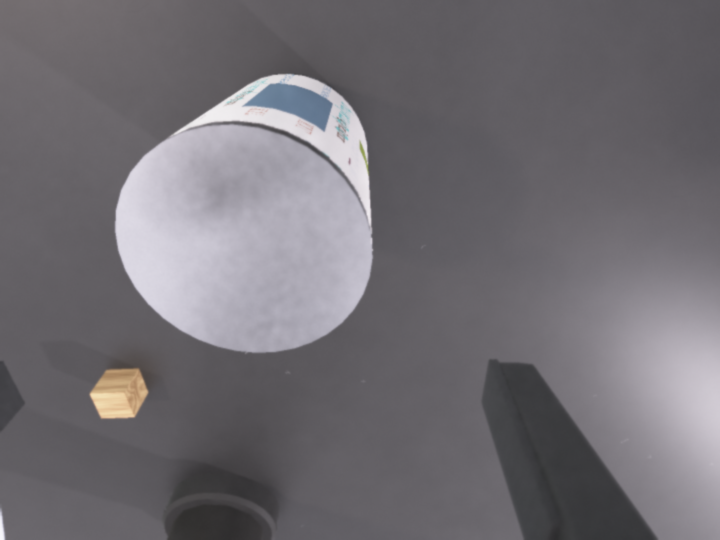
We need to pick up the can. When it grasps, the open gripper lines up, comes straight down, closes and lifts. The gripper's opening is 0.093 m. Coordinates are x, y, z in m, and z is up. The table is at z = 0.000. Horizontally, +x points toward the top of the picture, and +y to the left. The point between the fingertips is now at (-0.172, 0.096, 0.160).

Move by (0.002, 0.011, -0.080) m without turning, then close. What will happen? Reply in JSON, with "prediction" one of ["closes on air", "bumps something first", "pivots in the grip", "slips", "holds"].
{"prediction": "holds"}
